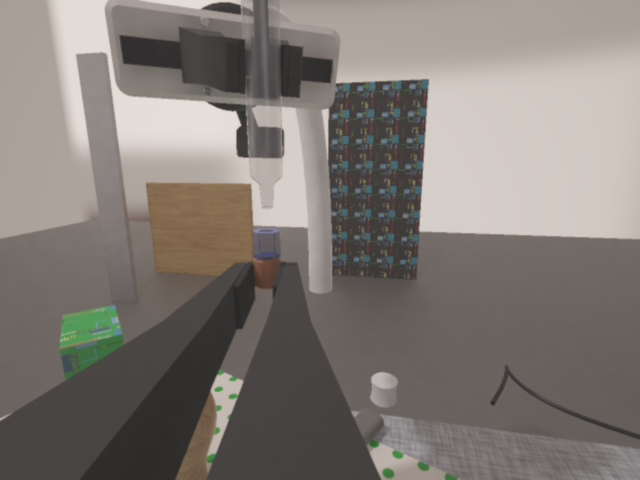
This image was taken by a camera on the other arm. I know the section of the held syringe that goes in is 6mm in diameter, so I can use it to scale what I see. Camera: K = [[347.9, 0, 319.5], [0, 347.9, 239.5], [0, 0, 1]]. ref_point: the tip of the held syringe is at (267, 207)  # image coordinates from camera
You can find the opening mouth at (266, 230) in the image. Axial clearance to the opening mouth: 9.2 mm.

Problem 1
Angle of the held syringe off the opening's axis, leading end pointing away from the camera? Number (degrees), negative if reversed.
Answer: +8
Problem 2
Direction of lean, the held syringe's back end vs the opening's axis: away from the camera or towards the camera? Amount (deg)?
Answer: 8° towards
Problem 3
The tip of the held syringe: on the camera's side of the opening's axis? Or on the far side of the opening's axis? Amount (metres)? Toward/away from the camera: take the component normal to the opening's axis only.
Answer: Unclear from this view: probably between 0.0050 m to the camera's side and 0.0060 m to the far side. I'd look again from closer, or from another side.
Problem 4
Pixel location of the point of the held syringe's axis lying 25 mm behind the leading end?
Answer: (265, 144)
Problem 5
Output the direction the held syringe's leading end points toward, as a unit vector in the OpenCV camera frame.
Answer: [-0.02, 0.94, 0.34]
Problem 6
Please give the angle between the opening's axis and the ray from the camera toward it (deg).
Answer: 80
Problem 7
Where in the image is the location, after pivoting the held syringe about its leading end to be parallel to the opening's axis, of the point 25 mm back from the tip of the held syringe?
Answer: (265, 144)
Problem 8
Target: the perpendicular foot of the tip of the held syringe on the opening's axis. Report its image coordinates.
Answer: (265, 208)
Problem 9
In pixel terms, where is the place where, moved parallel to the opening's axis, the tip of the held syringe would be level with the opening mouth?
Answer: (268, 230)
